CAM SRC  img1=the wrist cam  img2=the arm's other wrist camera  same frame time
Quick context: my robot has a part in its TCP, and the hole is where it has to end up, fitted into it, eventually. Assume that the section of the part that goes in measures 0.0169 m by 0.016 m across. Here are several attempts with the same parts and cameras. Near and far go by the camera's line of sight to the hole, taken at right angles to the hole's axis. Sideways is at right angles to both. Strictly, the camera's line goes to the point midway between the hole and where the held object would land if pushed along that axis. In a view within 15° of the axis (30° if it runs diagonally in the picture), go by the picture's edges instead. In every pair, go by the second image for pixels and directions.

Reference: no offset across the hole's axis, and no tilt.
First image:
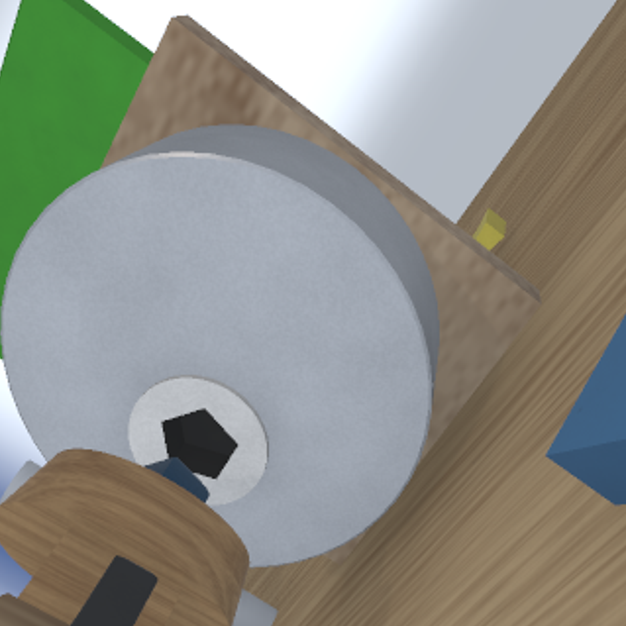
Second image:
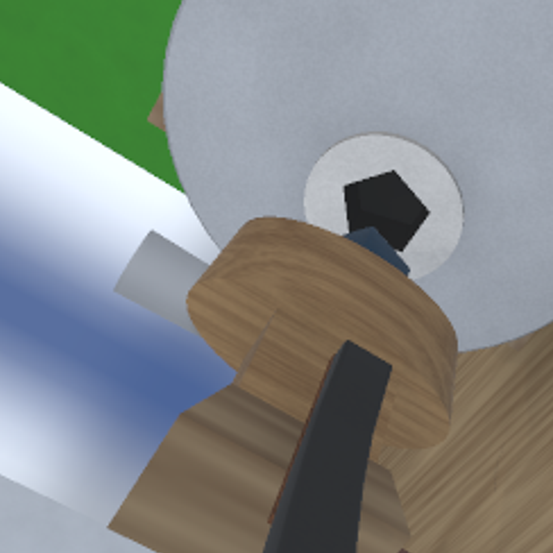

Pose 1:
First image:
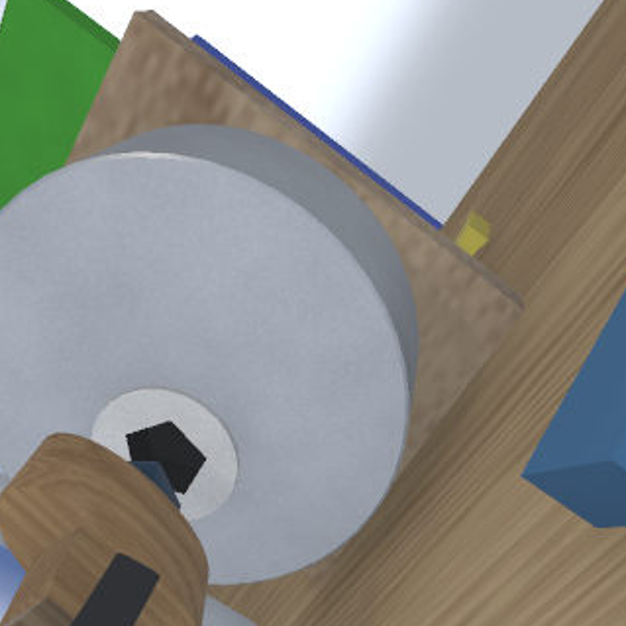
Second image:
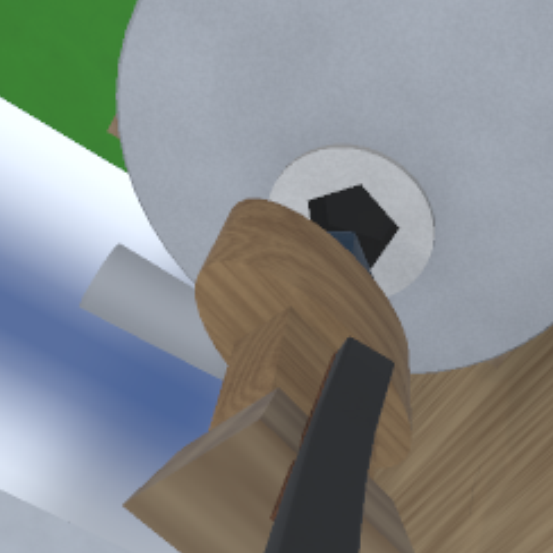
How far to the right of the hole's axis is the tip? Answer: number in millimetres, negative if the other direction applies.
-1.3

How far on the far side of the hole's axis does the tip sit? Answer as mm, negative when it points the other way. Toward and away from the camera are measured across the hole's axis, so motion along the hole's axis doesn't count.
1.9
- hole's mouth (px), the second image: (350, 227)
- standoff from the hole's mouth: 11.6 mm
